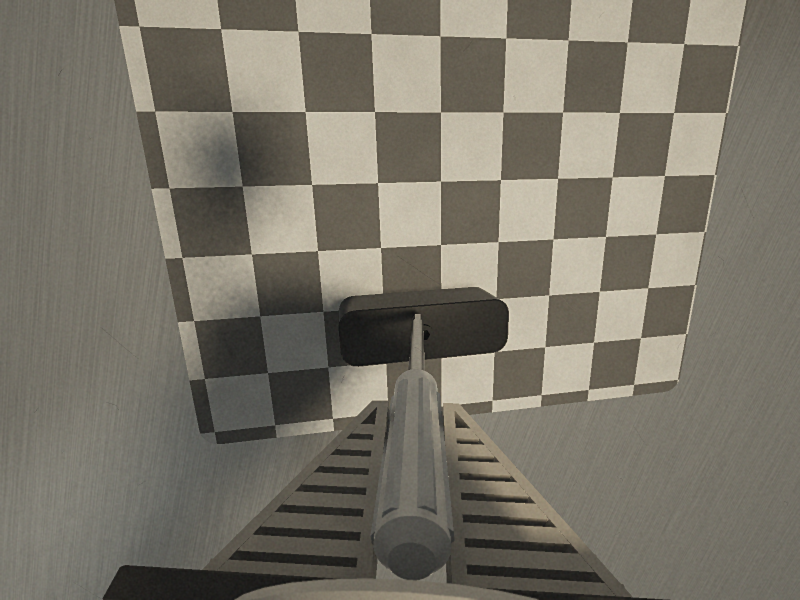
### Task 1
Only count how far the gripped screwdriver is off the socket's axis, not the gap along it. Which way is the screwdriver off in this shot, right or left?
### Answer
It's off to the left.
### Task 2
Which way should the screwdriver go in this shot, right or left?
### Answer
It should go right.
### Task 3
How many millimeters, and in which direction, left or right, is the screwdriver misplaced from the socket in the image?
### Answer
5.3 mm, left
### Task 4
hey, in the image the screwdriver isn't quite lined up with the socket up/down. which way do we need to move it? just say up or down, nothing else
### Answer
down
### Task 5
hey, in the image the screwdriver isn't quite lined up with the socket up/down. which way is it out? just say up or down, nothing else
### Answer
up
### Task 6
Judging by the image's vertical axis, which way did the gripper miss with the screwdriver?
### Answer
Up
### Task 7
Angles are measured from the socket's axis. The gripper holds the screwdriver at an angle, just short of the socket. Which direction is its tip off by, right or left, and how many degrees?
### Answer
Right, 12 degrees
